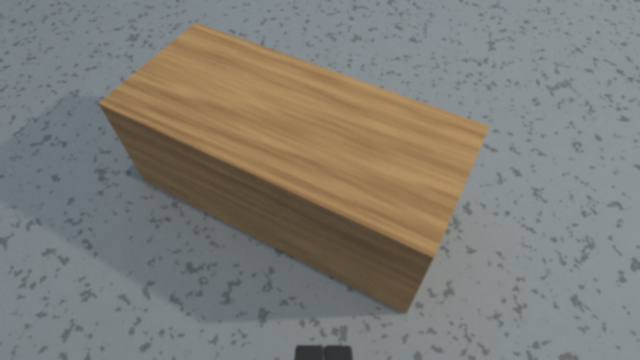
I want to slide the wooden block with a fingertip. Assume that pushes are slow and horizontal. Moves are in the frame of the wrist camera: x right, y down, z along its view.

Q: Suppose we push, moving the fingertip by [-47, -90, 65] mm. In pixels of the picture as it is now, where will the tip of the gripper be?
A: [226, 117]

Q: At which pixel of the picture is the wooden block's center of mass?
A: [292, 156]

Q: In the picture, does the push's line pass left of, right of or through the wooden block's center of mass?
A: Left of it

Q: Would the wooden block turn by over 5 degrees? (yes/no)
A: yes

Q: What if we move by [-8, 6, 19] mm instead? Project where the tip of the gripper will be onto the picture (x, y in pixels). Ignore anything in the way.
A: [303, 351]

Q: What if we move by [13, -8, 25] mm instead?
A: [355, 311]

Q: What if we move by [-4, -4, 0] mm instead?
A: [311, 345]

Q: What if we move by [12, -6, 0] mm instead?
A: [359, 339]
